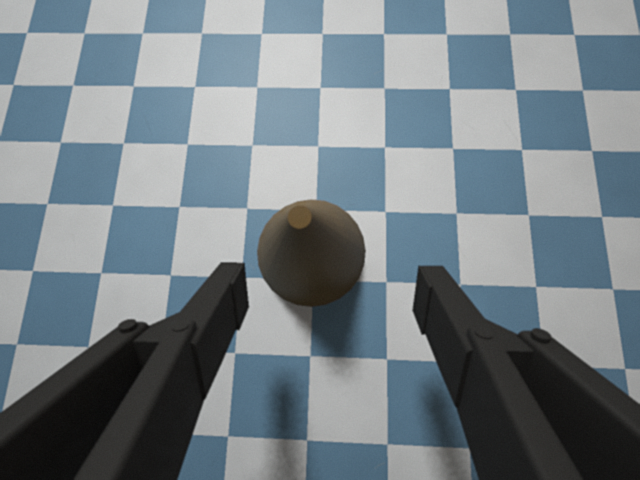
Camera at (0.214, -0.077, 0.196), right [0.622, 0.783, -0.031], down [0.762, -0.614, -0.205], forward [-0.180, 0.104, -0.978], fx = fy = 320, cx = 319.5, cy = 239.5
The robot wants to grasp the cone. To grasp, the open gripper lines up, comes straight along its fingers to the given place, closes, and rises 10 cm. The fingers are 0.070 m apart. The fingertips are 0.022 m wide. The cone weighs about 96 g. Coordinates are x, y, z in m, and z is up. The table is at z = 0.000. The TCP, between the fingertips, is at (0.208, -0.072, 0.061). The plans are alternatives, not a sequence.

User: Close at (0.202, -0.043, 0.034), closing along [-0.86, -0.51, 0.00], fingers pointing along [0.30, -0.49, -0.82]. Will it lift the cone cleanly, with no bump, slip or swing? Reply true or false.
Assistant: false

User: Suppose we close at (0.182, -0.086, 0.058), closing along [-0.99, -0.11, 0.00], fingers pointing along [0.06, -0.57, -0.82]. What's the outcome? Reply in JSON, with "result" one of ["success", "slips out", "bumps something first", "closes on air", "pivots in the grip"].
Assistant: {"result": "slips out"}

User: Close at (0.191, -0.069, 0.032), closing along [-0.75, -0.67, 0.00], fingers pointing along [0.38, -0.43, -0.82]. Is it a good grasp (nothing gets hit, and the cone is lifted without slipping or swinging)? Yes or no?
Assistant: Yes
